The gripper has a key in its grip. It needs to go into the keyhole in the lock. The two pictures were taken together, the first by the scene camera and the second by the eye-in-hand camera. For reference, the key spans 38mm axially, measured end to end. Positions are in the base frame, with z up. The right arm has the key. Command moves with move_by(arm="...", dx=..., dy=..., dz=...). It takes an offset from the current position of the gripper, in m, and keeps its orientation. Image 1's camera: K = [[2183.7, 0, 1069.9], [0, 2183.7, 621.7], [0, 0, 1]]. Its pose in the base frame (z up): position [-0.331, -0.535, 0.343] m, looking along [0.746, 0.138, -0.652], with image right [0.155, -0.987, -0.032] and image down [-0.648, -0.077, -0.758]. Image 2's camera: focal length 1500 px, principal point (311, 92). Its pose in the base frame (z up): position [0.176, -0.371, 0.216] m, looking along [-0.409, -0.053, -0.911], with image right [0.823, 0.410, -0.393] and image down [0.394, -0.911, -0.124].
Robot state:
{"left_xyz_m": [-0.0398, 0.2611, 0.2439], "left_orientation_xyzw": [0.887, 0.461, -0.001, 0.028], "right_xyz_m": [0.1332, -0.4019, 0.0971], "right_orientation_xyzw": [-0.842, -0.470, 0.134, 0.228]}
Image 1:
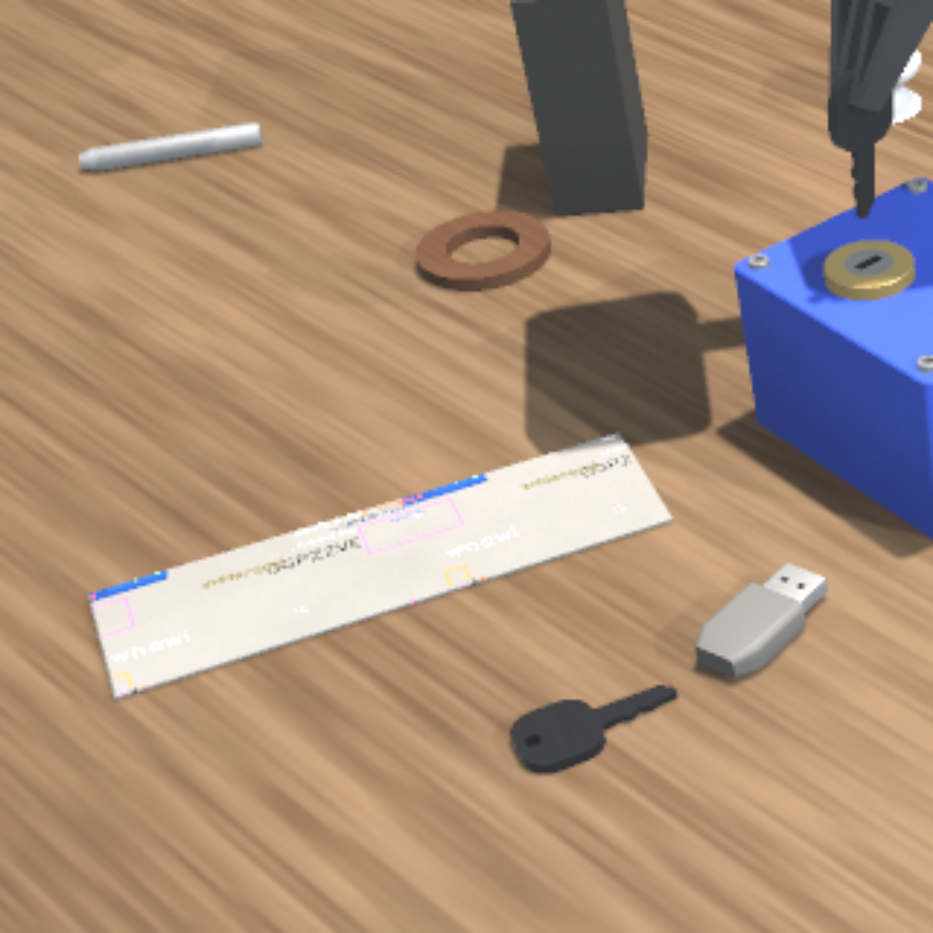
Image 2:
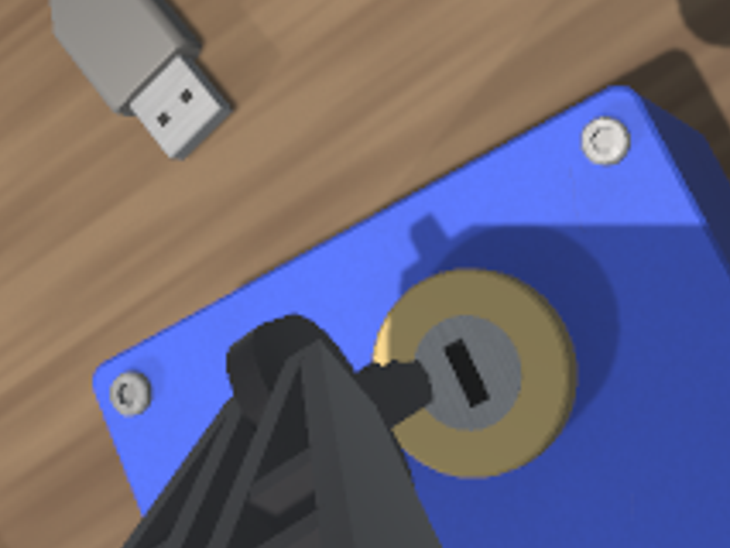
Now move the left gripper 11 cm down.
move_by(arm="left", dx=0.0000, dy=0.0000, dz=-0.1100)
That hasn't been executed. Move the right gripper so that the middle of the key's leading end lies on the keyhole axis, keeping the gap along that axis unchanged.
move_by(arm="right", dx=0.0012, dy=-0.0001, dz=0.0000)
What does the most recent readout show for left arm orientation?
[0.887, 0.461, -0.001, 0.028]
